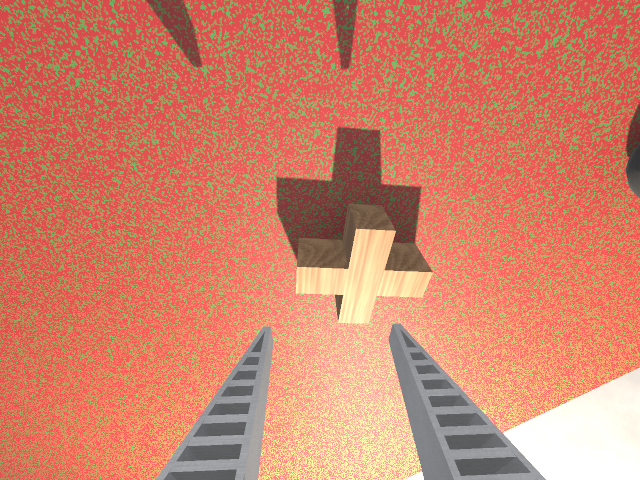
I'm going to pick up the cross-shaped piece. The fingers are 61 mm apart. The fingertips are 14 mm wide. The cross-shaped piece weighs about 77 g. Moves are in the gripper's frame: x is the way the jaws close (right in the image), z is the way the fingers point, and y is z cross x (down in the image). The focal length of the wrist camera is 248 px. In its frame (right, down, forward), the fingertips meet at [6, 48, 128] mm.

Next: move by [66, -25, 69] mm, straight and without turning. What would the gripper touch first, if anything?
The cross-shaped piece

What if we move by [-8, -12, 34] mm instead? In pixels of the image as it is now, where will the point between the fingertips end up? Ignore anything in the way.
[314, 272]

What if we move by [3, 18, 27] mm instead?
[332, 315]

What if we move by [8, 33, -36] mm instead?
[351, 443]

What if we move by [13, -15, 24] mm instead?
[352, 280]
